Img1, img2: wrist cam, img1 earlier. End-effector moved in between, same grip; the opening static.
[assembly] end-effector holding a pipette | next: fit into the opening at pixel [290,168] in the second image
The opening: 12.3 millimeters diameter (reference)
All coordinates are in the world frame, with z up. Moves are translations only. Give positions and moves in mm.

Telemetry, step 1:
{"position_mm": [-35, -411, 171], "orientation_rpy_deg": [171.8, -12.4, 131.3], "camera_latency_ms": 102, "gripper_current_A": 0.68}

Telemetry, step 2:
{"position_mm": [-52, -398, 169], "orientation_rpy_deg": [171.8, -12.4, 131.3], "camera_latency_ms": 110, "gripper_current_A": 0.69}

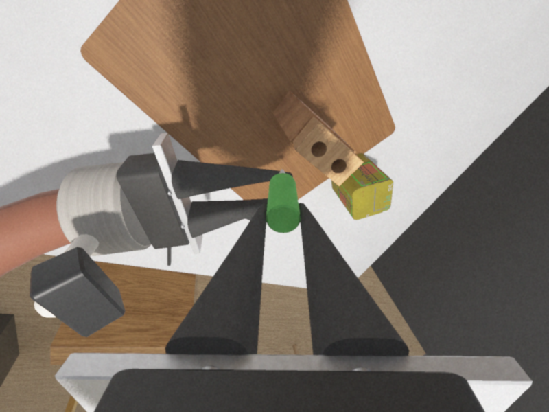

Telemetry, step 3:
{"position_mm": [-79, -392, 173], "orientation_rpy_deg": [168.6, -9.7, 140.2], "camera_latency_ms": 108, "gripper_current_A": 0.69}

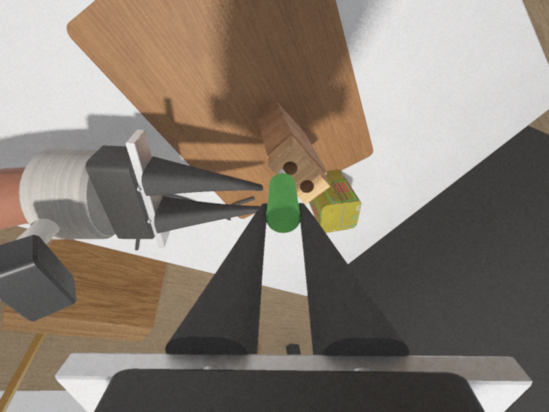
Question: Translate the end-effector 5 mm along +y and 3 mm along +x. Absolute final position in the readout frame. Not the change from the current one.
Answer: [-76, -387, 173]
